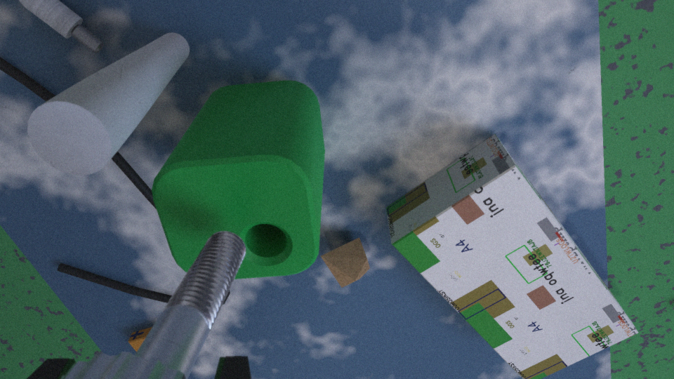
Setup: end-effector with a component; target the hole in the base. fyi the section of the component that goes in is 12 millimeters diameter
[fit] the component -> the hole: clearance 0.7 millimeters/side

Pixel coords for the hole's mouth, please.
[265, 244]
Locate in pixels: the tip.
[227, 247]
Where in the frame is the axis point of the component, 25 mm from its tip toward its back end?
[199, 297]
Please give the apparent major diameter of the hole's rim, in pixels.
43
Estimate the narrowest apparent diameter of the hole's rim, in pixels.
33
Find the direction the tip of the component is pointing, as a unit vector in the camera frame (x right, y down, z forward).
[0.06, -0.39, 0.92]
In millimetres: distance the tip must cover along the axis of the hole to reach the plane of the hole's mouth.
9.0 mm
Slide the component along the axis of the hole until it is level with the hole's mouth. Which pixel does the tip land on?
[232, 229]
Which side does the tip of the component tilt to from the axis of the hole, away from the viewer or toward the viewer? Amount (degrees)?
6° away
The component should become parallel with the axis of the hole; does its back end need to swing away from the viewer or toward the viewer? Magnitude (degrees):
6° away
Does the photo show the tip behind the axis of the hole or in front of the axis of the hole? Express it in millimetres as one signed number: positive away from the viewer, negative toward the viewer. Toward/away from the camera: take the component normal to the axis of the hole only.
-2.6
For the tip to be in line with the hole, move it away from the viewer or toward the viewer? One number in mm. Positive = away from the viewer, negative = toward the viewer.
2.6
